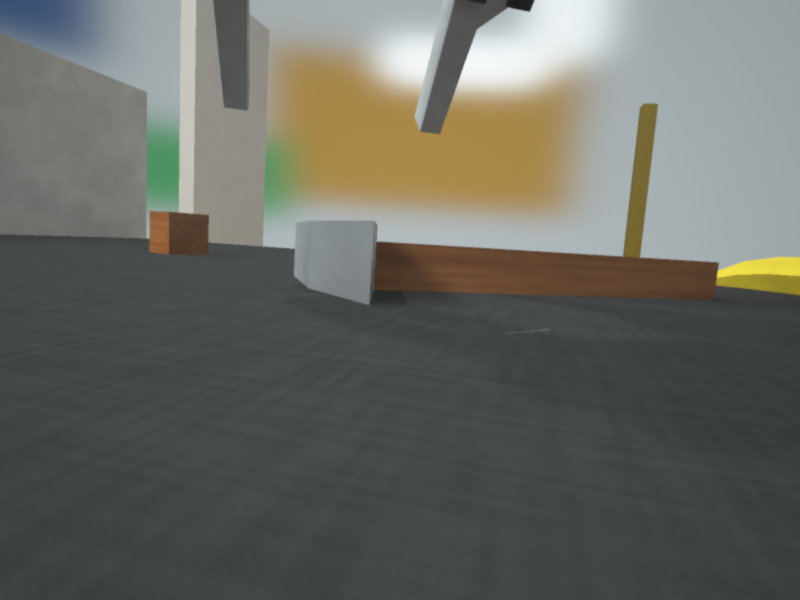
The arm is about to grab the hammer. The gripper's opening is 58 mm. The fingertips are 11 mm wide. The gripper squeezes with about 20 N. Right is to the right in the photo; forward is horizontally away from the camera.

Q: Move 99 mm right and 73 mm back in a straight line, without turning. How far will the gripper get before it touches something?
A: All the way
